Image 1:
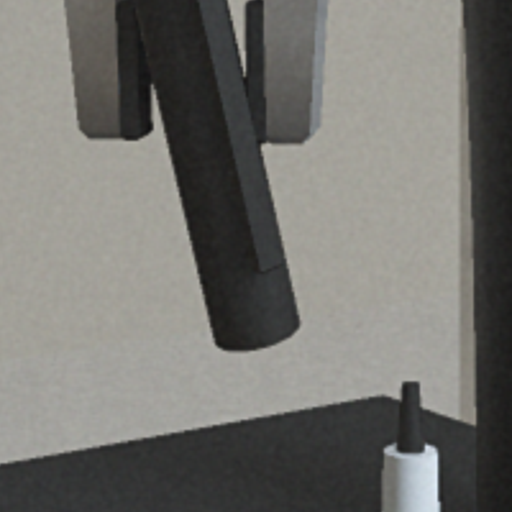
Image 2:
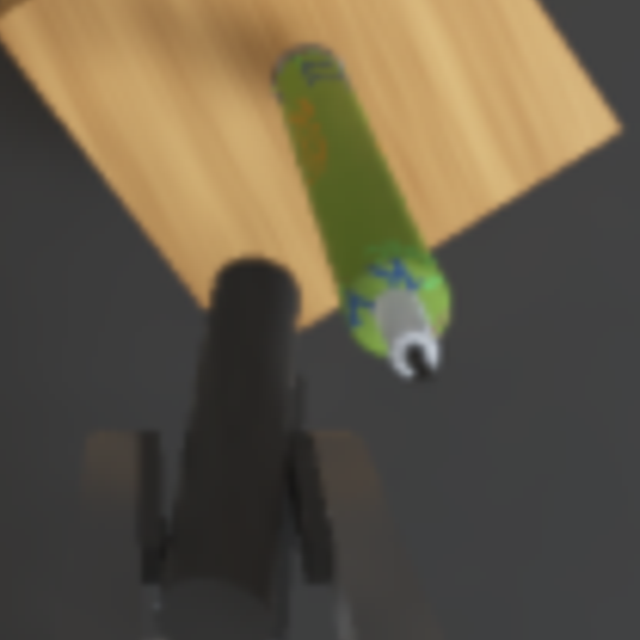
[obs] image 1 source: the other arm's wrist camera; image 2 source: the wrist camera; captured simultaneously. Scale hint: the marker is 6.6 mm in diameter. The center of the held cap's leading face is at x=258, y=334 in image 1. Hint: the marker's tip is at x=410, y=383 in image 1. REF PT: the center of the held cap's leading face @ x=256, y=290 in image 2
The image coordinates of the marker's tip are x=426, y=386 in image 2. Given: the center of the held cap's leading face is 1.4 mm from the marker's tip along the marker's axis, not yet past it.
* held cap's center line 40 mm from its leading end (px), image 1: x=185, y=21
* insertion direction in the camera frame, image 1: [0.00, 1.00, 0.04]
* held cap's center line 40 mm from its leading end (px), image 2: x=222, y=553
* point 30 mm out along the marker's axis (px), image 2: x=486, y=542
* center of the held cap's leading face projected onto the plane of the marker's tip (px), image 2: x=255, y=285
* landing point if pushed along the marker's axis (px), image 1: x=258, y=346
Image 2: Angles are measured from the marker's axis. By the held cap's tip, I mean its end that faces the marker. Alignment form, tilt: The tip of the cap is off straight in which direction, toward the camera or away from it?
The tip is off straight by 7° toward the camera.
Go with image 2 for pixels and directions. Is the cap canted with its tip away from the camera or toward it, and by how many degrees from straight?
Tip toward the camera, 7°
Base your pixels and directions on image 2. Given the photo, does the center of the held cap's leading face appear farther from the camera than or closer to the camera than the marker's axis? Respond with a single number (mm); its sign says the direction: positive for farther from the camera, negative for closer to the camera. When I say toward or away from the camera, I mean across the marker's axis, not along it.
-19
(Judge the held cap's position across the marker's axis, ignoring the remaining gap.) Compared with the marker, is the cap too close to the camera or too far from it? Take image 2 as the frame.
Too close
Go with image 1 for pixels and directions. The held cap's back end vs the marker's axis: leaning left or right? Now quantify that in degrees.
left, 12°
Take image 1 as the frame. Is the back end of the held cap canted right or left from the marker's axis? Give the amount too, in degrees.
left, 12°
